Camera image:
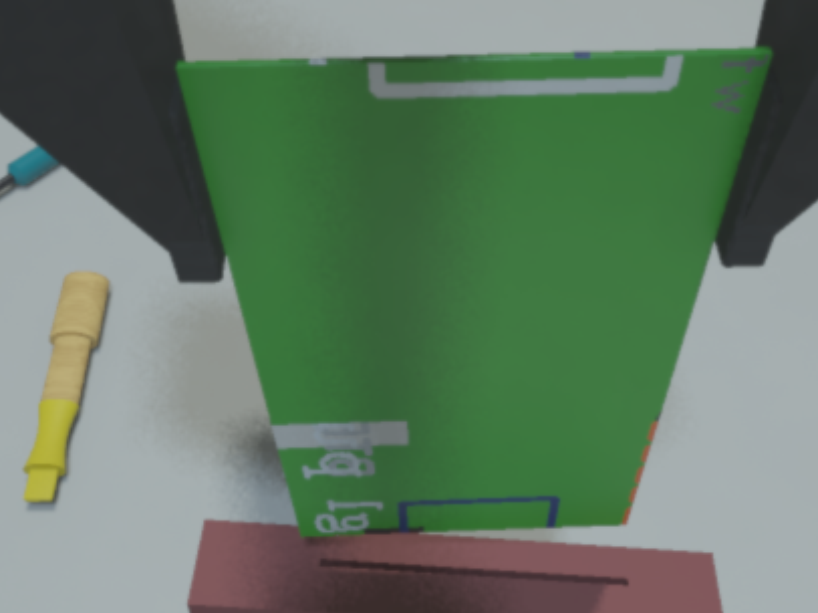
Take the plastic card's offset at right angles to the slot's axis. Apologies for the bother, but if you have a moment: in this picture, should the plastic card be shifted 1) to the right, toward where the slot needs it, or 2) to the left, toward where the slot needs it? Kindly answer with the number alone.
1
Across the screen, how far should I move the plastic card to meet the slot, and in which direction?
3.5 mm to the right
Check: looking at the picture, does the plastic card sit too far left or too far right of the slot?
Too far left
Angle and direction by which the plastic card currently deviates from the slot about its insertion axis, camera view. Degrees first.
3° counterclockwise
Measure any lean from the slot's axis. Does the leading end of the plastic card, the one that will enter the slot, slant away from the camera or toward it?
away
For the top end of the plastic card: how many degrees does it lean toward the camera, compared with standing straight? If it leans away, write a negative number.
+4°
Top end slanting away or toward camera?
toward
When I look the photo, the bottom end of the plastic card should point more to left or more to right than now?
left
